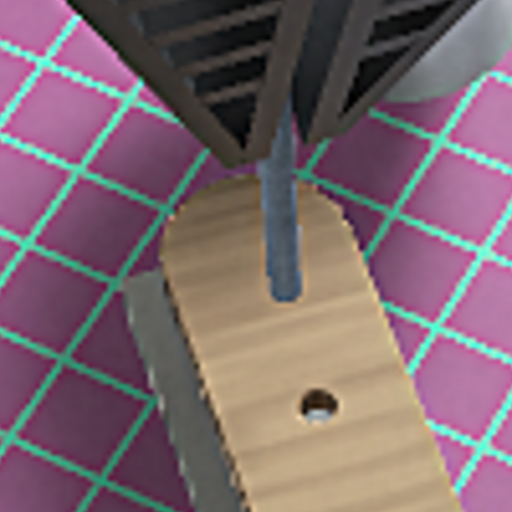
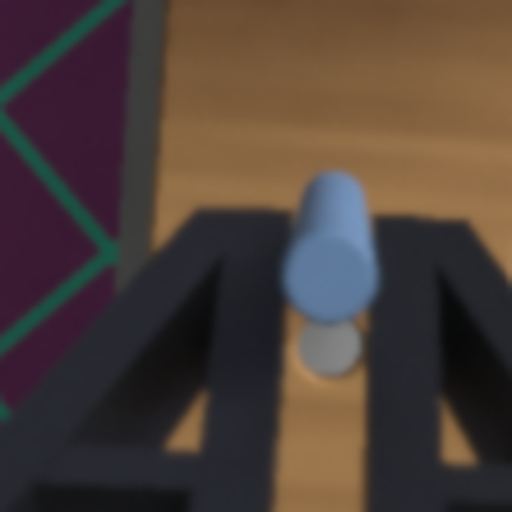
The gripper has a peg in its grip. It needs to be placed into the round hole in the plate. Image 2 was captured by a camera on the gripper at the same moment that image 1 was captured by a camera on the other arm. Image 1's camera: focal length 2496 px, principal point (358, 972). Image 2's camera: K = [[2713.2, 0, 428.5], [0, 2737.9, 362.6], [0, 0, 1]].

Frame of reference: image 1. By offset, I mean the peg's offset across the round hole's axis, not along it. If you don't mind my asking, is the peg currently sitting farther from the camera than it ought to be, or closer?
farther

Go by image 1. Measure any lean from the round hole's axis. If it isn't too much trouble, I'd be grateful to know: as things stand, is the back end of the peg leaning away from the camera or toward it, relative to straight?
Toward
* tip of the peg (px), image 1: (285, 289)
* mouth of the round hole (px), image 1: (317, 406)
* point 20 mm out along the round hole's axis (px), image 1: (313, 307)
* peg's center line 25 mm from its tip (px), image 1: (276, 156)
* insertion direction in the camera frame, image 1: [0.01, 0.37, 0.93]
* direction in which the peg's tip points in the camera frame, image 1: [0.01, 0.34, 0.94]
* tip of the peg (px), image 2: (332, 203)
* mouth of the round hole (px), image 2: (329, 348)
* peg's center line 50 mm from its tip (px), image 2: (329, 267)
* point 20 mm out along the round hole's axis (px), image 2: (334, 375)
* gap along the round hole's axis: 10.9 mm
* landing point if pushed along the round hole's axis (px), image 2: (329, 198)
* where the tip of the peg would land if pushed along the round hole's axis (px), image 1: (288, 344)
